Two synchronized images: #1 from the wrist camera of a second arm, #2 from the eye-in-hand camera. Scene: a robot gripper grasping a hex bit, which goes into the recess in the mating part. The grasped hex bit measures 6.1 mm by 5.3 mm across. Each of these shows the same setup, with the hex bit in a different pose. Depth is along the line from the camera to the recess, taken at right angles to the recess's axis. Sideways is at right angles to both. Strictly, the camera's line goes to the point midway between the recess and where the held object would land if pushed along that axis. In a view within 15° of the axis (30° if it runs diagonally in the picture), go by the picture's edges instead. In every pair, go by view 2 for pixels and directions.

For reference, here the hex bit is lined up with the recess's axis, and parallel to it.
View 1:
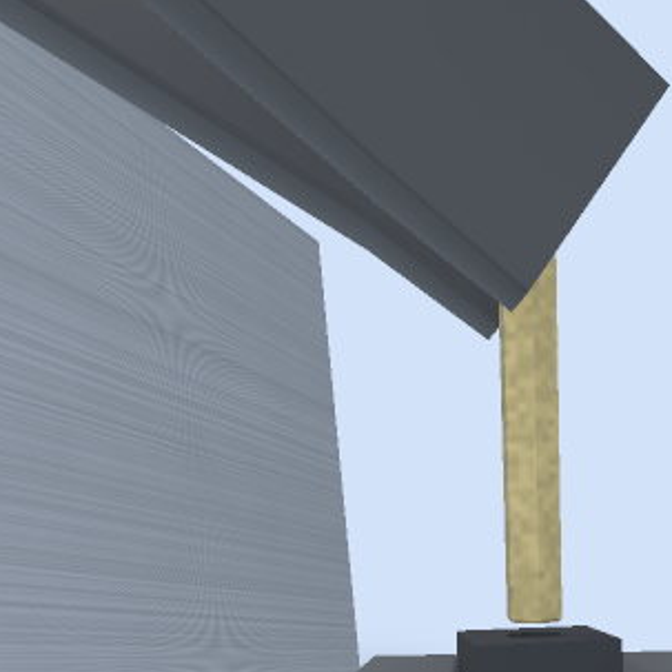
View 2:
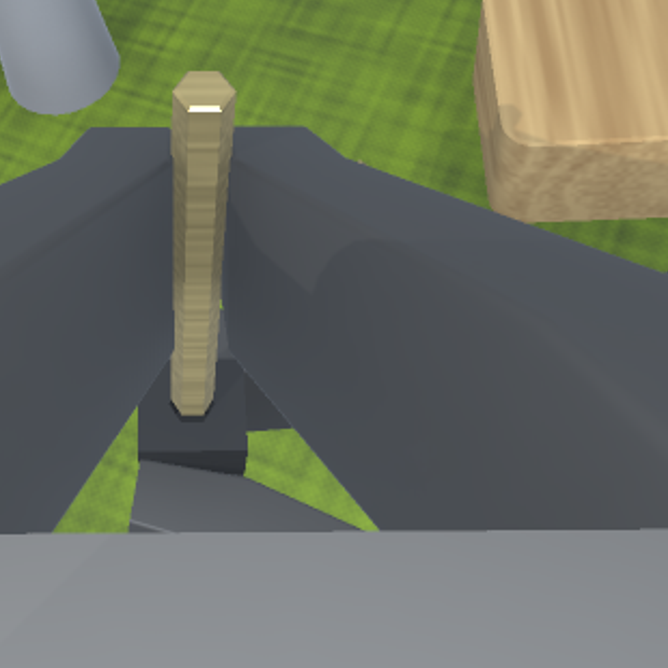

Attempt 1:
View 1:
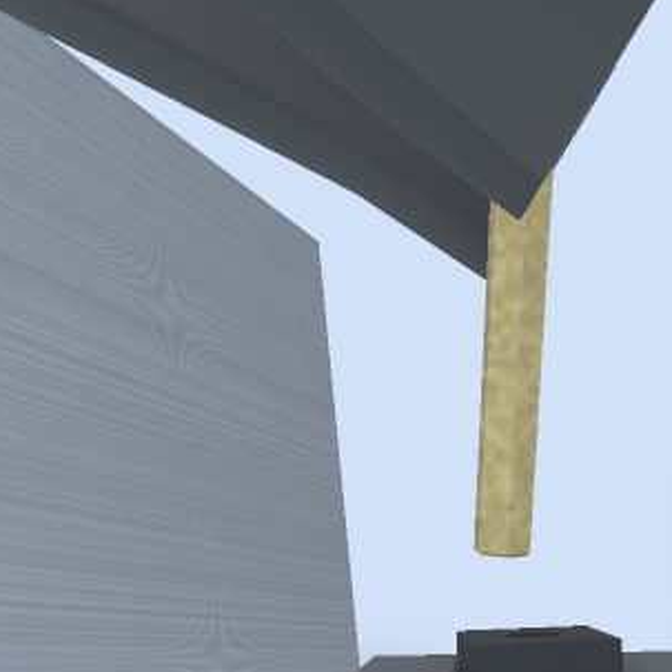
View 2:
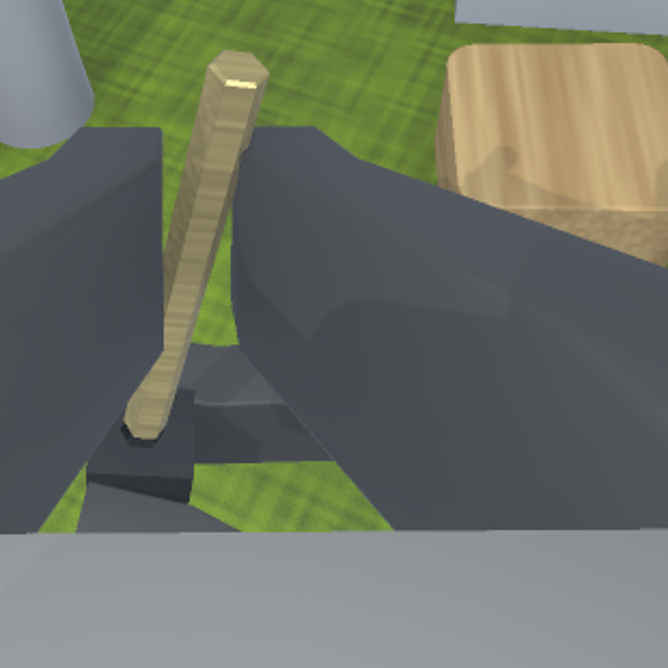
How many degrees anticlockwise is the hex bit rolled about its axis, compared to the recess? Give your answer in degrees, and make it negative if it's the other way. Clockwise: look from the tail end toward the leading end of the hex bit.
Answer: 2
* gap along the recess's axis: 8.4 mm

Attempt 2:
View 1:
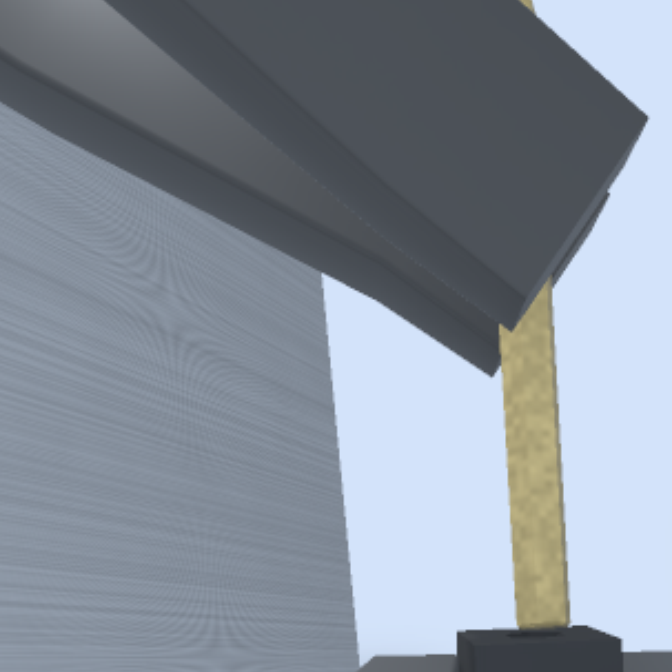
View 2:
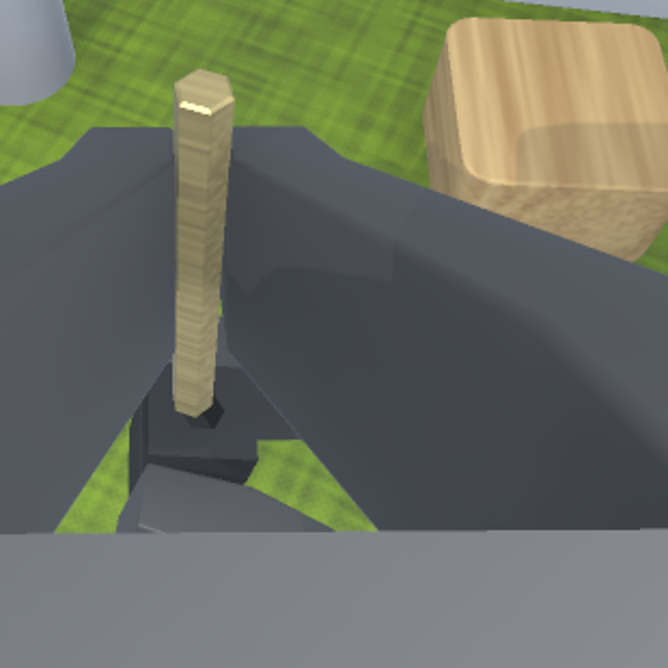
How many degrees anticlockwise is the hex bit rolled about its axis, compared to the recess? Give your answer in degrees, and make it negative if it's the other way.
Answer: -21
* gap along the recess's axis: 0.5 mm
